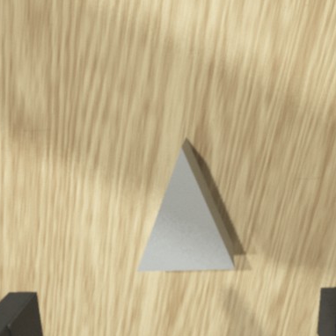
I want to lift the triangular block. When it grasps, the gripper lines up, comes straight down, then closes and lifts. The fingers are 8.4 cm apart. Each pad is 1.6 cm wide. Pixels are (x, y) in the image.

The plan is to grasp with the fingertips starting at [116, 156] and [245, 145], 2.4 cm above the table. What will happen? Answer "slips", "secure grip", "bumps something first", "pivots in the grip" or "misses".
secure grip
